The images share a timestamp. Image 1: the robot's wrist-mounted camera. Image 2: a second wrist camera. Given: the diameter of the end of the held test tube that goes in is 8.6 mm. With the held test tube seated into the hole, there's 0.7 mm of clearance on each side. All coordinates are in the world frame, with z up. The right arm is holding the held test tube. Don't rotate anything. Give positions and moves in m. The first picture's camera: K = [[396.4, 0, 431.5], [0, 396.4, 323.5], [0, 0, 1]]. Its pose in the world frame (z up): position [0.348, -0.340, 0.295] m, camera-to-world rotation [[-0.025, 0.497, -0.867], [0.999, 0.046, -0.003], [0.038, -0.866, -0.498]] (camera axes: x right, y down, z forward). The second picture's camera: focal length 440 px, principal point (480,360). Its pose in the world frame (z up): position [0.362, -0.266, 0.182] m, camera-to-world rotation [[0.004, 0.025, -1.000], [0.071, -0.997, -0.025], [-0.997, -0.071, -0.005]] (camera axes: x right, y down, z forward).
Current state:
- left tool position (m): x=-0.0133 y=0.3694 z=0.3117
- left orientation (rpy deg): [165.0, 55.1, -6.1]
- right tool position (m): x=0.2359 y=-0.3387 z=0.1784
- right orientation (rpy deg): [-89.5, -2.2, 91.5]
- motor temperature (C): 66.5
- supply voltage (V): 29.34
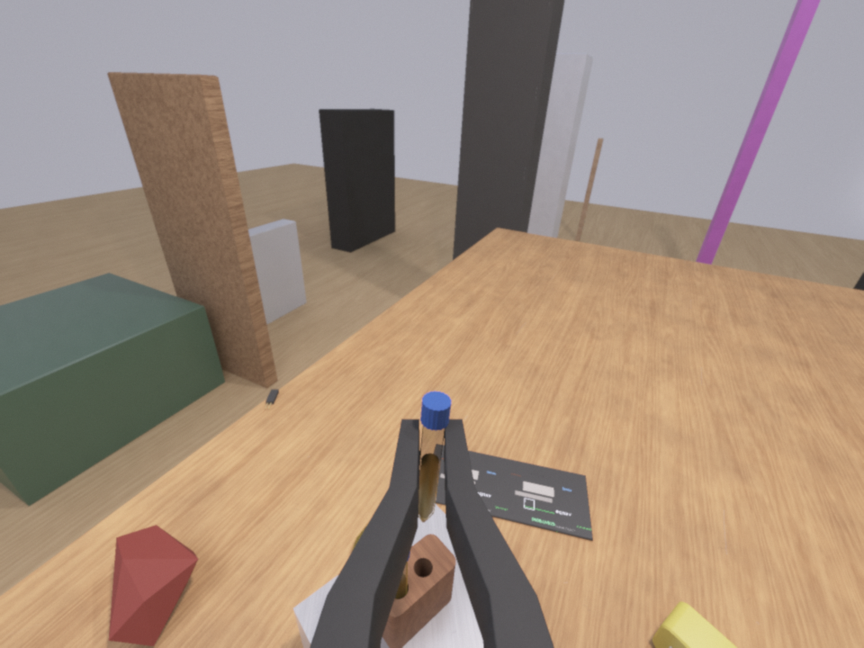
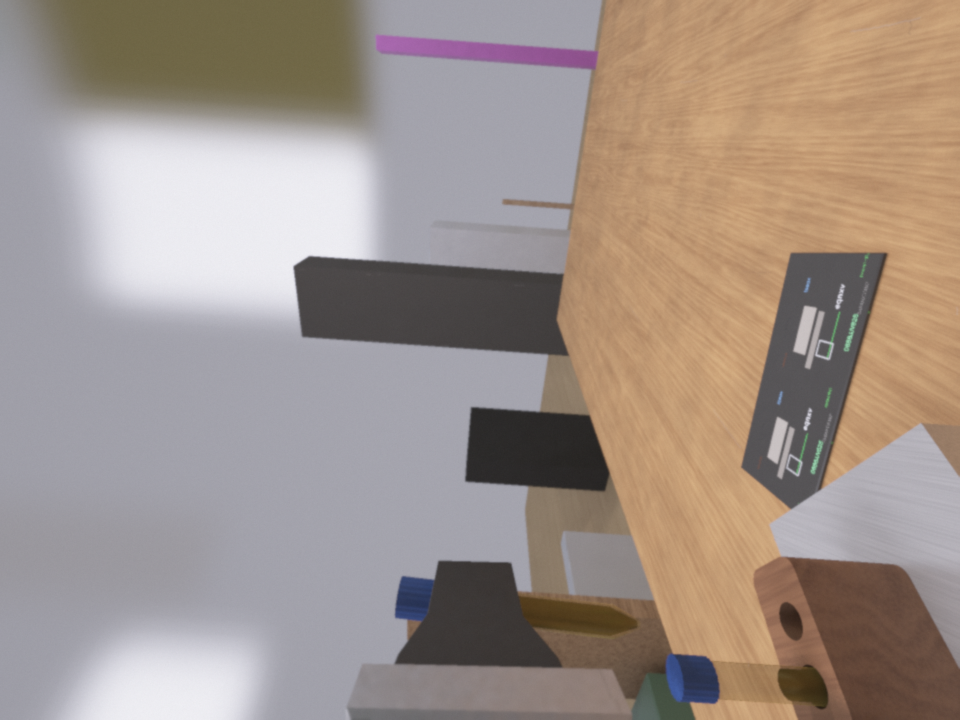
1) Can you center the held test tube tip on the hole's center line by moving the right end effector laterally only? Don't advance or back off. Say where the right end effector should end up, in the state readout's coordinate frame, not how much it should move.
x=0.2306 y=-0.3378 z=0.1784
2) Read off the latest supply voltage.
29.34 V
